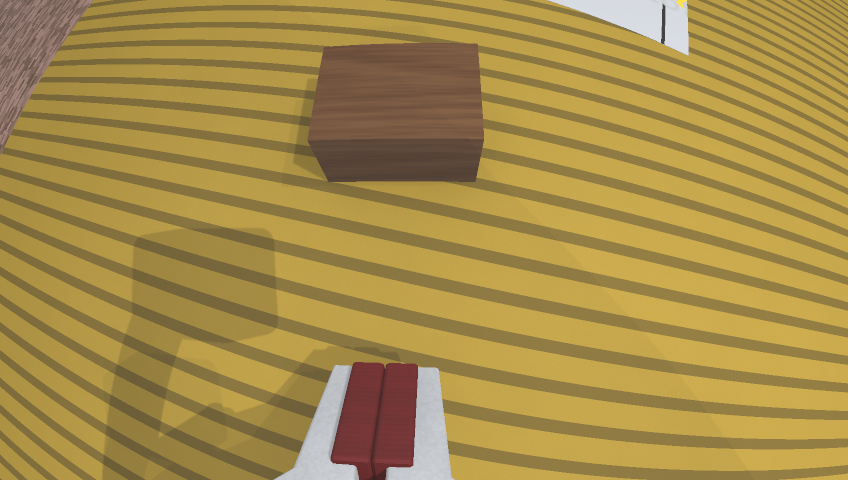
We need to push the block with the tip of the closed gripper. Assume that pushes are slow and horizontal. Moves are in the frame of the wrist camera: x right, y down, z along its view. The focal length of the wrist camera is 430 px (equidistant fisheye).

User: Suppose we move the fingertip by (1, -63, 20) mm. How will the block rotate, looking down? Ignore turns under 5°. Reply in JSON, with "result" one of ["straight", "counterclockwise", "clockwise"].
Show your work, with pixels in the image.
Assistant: The push goes from (387, 391) to (396, 124).
In the image, it goes mostly up.
The center of mass is at (400, 112). Projected to the push's height, it's at (398, 98).
The push's line passes through the center of mass.
Pushing up, through the center of mass, slides it with almost no turn.
Answer: {"result": "straight"}
